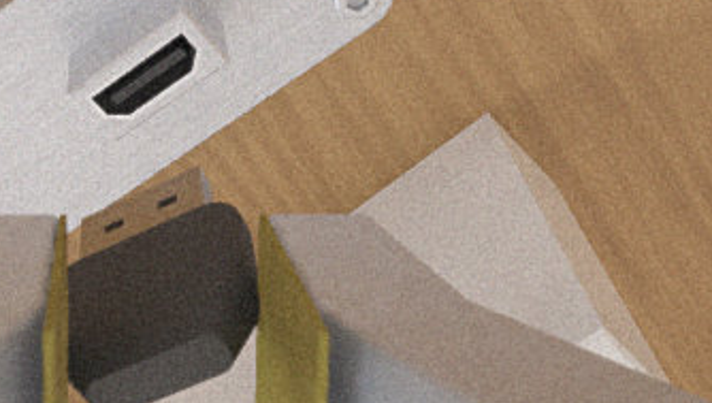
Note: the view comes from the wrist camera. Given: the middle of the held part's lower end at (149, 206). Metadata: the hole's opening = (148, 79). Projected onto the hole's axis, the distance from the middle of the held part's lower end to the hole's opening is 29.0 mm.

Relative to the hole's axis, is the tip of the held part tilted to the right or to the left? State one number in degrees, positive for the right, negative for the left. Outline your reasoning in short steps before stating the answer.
Tip at (149, 206)
20 mm back along its center line: (156, 328)
If it were straight, that would be at (156, 328)
The difference has a component of 0.0 px to the left
At about 10.9 px/mm, that's 0.0 / 10.9 = 0.0 mm
Its rear end leans asin(0.0 / 20) = 0° that way
=> 0
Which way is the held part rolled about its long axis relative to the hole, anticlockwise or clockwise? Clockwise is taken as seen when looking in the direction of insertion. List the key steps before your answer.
Across its tip, its midline runs from (91, 232) to (208, 180)
Matched to the hole, that would run from (98, 241) to (202, 171)
So it's rolled about 11° clockwise
=> Clockwise
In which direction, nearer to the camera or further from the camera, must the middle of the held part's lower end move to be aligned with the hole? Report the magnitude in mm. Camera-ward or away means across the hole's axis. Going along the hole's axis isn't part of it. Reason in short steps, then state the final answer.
Tip at (149, 206), hole at (148, 79)
Gap along the axis ≈ 29.0 mm
Pushed straight in, it lands at (141, 77)
Its miss has a component of 2.5 px nearer to the camera
Scale that way ≈ 7.0 px/mm
Offset = 2.5 / 7.0 = 0.4 mm
=> 0.4 mm further
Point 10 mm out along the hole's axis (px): (150, 119)
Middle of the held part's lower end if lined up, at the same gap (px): (156, 209)
